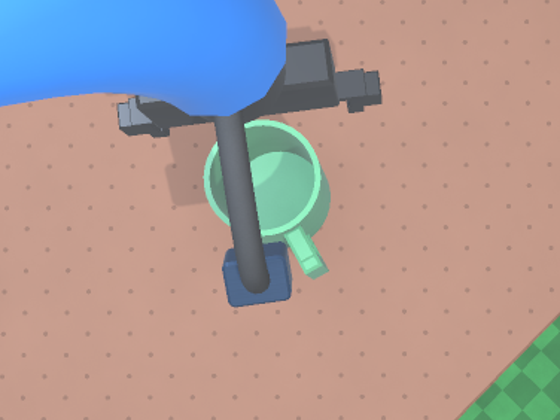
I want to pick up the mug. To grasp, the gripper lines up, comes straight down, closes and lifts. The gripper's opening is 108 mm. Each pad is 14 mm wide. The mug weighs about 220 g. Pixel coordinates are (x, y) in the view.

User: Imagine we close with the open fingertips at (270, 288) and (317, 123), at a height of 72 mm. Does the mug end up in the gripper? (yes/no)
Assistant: yes
